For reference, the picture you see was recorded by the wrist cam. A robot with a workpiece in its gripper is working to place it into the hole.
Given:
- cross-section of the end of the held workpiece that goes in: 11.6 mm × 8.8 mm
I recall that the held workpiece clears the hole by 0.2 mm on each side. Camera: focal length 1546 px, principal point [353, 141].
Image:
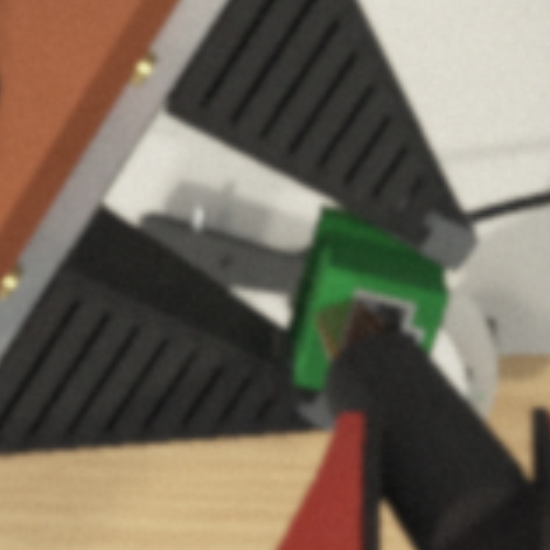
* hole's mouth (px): [372, 341]
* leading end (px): [347, 340]
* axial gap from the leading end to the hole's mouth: 1.6 mm
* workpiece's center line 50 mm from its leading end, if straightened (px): [355, 524]
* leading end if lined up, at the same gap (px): [372, 345]
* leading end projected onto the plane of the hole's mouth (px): [347, 336]

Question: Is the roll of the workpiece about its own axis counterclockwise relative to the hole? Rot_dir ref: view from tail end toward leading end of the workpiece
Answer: yes

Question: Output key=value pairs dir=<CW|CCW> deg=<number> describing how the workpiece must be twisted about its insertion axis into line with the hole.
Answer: dir=CW deg=33

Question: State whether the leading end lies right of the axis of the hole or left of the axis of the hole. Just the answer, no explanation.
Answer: left

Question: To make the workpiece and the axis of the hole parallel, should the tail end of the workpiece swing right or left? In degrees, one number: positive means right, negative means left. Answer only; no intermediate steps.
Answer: -14

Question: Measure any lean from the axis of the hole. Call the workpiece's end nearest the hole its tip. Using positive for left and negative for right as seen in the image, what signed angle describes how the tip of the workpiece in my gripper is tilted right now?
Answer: 14°

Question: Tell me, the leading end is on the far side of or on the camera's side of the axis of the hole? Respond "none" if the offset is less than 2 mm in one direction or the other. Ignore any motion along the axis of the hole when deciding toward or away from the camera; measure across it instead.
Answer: none

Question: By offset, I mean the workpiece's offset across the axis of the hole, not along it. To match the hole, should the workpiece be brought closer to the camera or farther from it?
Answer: Farther
